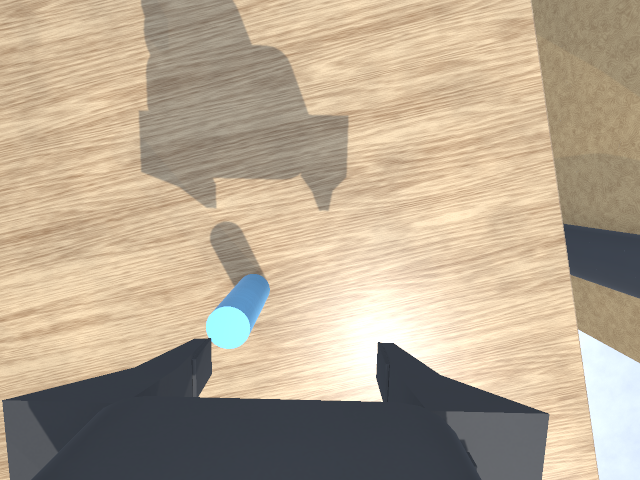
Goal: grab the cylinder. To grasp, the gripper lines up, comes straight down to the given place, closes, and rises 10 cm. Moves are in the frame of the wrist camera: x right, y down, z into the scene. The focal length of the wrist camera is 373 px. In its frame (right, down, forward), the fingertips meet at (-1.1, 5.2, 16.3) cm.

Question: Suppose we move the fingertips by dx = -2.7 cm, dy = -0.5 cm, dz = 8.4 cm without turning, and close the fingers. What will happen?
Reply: It's held firmly, and lifts cleanly.

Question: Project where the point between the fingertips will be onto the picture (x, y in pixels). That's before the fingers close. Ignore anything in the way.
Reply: (261, 309)

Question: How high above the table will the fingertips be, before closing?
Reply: 4.6 cm

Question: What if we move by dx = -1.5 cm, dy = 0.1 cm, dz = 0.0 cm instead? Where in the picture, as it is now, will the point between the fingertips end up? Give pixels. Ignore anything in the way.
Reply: (259, 359)

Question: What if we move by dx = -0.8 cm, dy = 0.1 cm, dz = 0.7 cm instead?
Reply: (278, 355)

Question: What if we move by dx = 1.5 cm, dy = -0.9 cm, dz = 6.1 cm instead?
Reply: (325, 311)

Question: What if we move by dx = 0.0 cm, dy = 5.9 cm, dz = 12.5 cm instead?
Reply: (305, 383)

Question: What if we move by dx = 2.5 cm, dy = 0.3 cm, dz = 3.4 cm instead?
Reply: (345, 344)

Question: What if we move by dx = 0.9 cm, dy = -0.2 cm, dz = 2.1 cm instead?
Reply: (315, 339)

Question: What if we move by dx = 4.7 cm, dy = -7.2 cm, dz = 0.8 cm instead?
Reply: (398, 195)

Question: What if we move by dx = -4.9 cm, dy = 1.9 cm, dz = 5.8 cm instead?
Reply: (218, 359)
